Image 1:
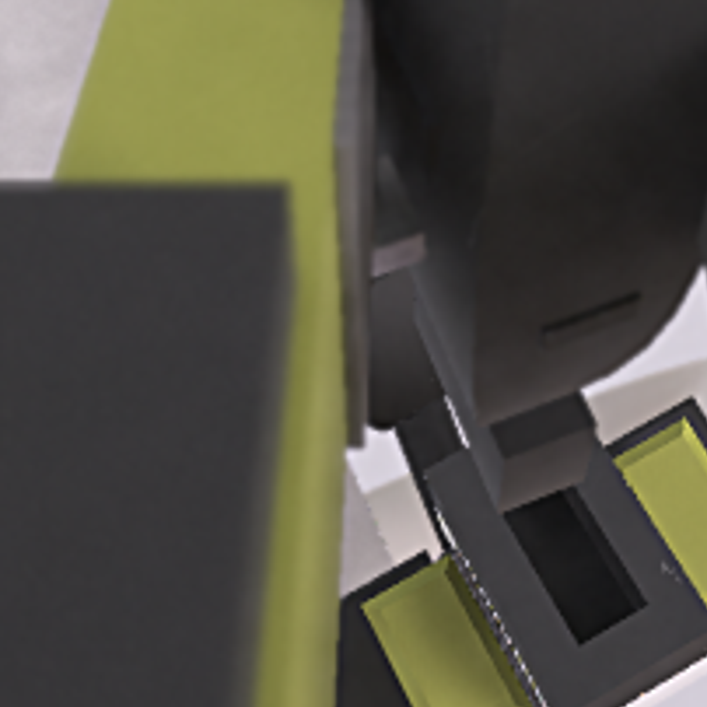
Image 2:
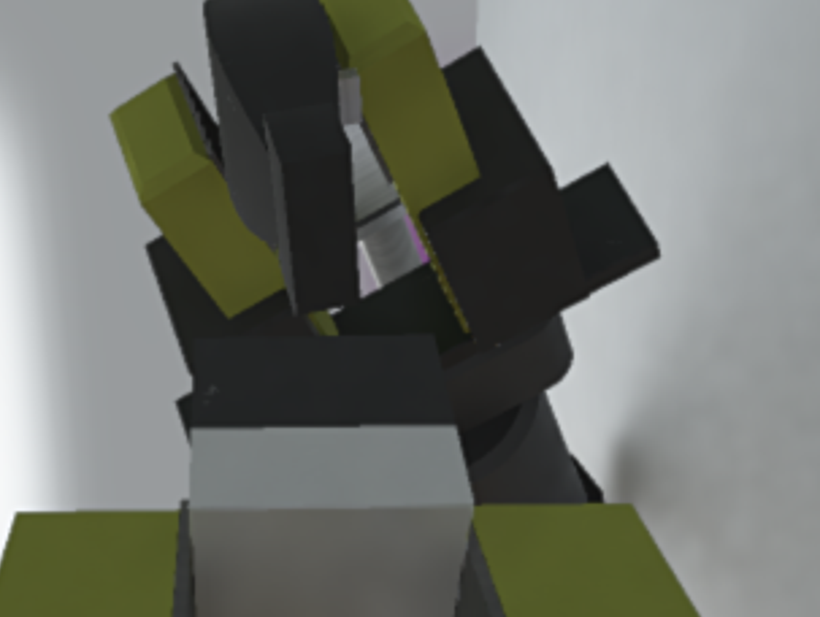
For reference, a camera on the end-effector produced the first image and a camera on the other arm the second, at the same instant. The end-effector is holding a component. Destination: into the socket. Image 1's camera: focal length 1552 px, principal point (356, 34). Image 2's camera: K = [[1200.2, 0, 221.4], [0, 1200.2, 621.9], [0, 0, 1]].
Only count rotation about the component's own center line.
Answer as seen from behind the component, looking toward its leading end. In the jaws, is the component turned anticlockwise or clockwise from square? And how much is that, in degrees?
21.7° anticlockwise
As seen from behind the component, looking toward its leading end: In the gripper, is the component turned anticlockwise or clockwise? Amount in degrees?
21.7° anticlockwise
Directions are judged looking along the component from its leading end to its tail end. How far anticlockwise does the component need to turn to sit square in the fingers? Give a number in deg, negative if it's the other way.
21.7
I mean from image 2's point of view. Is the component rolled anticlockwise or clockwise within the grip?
clockwise
